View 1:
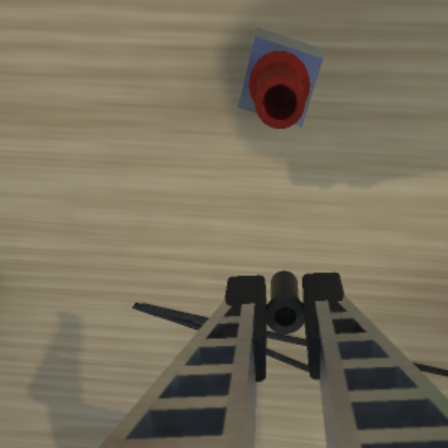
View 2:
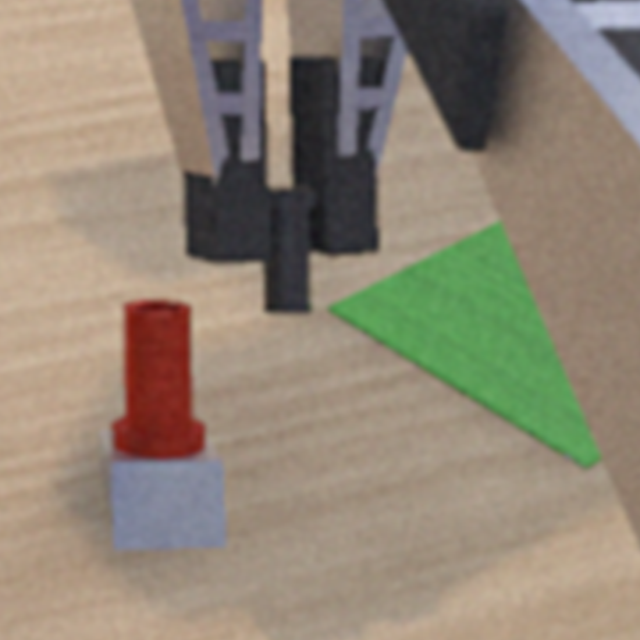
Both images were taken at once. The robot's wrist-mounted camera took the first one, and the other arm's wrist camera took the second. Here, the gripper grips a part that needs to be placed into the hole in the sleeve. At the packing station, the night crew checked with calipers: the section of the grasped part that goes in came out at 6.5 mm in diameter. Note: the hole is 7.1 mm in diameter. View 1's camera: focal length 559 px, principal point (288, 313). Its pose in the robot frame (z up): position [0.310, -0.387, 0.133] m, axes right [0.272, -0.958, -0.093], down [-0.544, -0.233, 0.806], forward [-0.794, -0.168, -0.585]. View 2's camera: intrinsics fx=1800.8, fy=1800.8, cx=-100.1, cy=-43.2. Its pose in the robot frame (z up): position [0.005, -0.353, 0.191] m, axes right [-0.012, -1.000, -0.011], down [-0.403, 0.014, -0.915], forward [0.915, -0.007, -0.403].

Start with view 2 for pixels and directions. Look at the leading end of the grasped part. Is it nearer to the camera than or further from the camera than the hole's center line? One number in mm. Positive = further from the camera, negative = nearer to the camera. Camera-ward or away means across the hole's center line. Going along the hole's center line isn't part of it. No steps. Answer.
-35.0

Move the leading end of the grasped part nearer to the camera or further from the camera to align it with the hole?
further

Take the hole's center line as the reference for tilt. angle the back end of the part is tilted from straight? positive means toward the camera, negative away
-3°
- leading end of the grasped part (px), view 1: (284, 282)
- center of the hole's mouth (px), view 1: (279, 103)
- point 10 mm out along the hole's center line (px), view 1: (279, 114)
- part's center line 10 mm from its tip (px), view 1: (284, 302)
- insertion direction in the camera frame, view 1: [-0.02, -0.54, 0.84]
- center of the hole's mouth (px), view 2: (157, 306)
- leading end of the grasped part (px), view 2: (287, 311)
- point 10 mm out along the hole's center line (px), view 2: (156, 242)
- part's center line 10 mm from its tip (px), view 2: (285, 236)
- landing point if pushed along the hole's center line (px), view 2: (288, 367)
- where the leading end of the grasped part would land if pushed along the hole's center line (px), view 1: (283, 268)

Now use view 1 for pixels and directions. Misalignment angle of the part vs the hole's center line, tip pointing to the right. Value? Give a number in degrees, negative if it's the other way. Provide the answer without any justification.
-1

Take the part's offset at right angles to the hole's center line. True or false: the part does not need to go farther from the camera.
True

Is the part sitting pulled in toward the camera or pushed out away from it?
Pushed out away from the camera, 39.6 mm.
